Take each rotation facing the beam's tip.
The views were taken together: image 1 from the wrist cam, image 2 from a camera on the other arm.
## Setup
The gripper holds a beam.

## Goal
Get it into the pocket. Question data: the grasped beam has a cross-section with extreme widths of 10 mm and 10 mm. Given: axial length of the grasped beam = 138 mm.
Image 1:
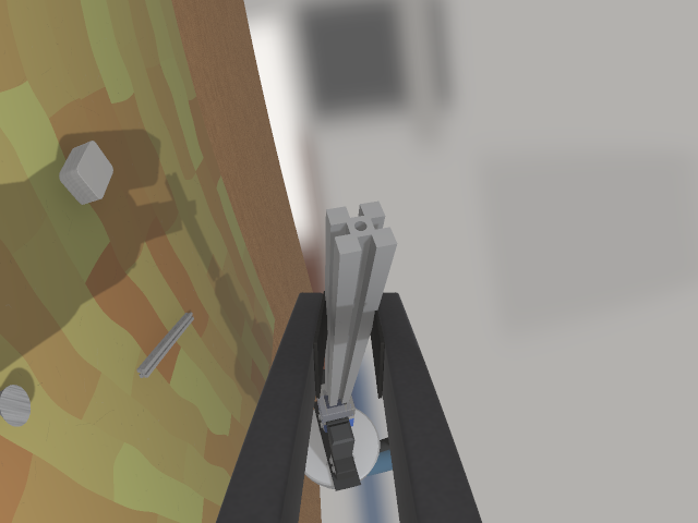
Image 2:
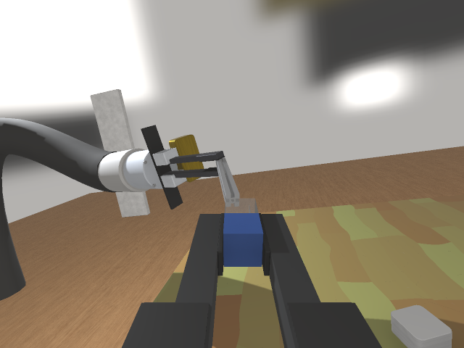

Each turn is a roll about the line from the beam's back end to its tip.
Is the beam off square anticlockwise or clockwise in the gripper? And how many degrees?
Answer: Clockwise, 15.4°
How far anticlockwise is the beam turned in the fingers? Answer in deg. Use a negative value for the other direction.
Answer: -15.4
